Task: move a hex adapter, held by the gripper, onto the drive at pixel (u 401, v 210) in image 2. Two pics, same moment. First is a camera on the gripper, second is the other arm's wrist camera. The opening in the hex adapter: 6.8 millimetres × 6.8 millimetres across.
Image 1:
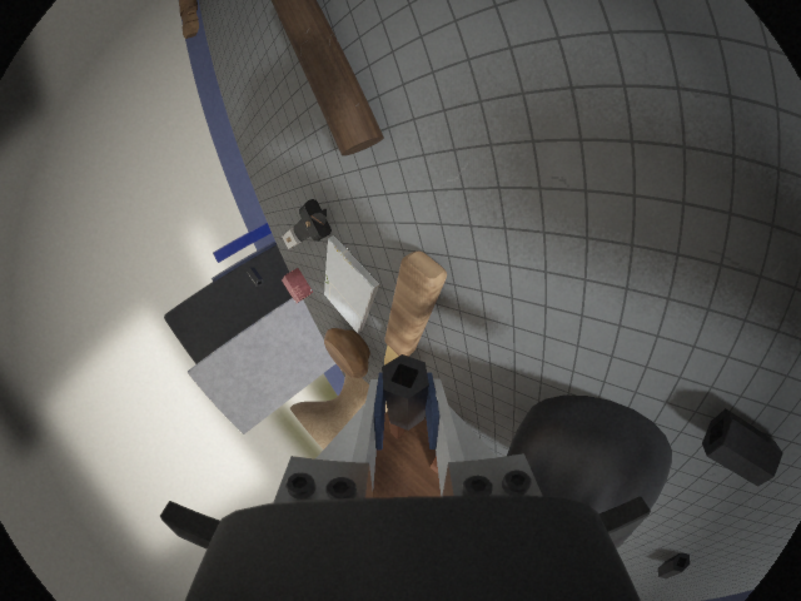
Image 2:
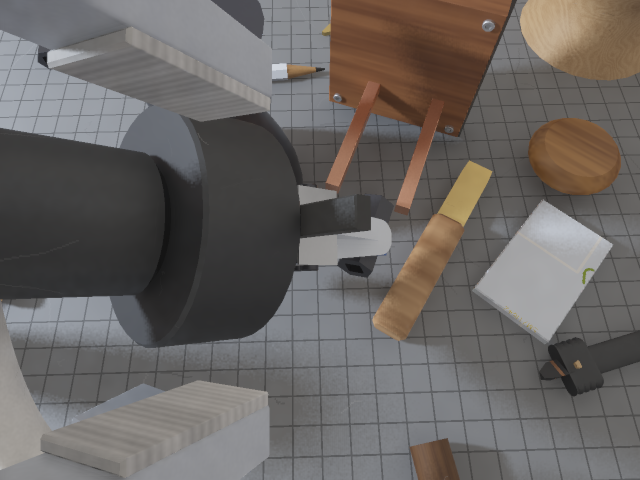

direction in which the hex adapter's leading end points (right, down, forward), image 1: [0.03, 0.68, 0.73]
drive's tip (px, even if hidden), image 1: [396, 390]
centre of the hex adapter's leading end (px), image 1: [405, 412]
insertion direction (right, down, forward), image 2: [0.34, -0.85, 0.40]
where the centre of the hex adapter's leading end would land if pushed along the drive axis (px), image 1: [405, 415]
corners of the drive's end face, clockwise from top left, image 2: [395, 204], [409, 208], [407, 215], [393, 211]
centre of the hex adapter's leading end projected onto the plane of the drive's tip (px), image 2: [379, 196]
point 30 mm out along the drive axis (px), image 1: [394, 354]

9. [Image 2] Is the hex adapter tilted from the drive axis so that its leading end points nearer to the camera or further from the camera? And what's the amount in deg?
1° further

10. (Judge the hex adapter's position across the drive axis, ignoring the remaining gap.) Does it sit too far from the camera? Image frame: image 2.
No.

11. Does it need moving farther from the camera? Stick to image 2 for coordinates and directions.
Yes.
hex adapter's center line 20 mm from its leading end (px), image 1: [405, 392]
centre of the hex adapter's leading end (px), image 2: [377, 203]
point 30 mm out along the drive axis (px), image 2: [381, 269]
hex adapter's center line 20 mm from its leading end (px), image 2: [363, 242]

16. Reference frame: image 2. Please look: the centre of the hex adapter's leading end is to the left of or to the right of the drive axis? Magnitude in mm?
11.1 mm left

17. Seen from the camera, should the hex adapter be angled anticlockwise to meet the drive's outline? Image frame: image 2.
No

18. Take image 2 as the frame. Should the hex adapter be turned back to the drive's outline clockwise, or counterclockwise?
clockwise
